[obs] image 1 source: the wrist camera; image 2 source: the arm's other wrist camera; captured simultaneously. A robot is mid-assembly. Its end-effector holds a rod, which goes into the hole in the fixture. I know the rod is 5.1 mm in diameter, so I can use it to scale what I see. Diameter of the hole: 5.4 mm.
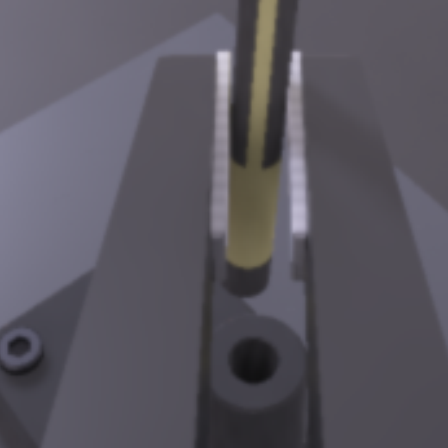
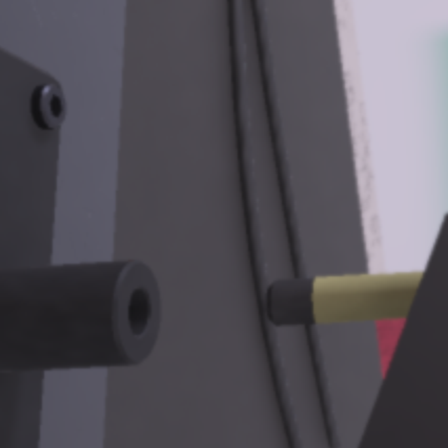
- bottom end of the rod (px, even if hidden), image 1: (244, 281)
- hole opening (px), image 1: (254, 360)
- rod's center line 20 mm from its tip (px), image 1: (256, 139)
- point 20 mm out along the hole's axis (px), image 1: (253, 248)
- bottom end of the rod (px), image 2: (269, 303)
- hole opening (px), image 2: (140, 311)
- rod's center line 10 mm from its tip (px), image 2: (359, 297)
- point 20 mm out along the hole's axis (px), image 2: (311, 301)
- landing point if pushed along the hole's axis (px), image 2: (135, 311)
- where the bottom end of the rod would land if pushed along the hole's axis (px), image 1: (245, 367)
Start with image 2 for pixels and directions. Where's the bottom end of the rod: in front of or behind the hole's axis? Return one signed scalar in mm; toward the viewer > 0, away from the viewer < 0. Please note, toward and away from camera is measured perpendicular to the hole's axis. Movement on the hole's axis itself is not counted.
1.2
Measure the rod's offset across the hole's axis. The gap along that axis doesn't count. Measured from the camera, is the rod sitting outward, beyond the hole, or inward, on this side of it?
Inward
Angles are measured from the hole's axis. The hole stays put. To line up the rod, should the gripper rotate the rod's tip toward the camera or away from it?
Rotate the tip 5.3° away from the camera.
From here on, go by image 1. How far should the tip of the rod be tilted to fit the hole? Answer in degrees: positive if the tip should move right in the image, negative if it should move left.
+3.7°
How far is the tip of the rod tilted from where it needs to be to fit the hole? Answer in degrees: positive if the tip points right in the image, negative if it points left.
-3.7°
